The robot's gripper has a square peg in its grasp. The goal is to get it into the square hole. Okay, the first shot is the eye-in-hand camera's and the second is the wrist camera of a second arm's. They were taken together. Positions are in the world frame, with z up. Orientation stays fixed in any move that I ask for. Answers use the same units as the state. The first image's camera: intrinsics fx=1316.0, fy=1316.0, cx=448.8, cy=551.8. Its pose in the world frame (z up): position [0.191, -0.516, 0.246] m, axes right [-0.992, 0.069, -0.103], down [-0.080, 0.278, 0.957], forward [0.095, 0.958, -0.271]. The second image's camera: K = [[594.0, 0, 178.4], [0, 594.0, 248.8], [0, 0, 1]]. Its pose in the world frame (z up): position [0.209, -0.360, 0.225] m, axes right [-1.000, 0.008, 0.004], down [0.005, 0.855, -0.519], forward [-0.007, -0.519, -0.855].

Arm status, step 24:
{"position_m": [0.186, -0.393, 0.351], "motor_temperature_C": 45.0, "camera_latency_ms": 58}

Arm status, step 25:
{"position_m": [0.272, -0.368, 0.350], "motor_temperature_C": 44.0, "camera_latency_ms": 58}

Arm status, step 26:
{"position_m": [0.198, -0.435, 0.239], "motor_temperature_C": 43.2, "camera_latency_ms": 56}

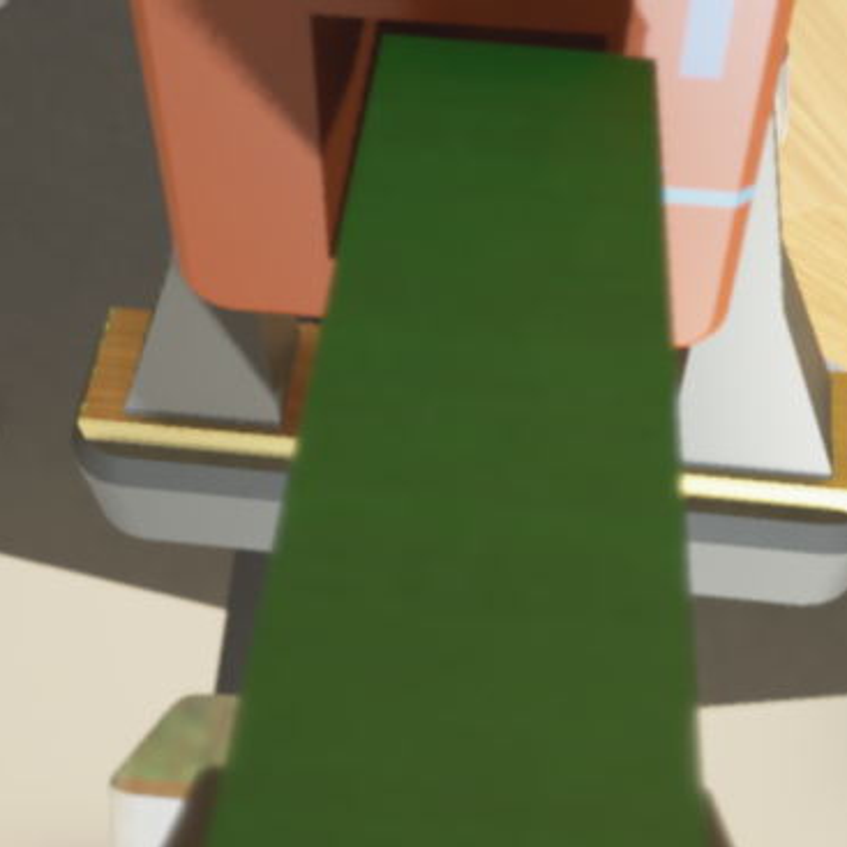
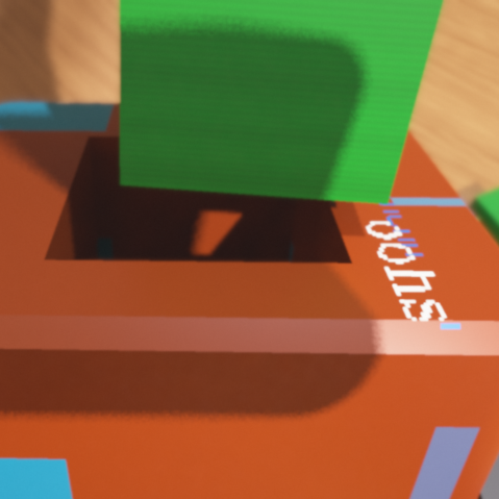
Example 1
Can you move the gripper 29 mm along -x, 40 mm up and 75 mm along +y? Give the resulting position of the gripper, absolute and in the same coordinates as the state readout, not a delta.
[0.169, -0.360, 0.279]

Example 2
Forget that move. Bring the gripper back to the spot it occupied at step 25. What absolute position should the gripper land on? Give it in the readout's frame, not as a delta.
[0.272, -0.368, 0.350]

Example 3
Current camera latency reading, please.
56 ms
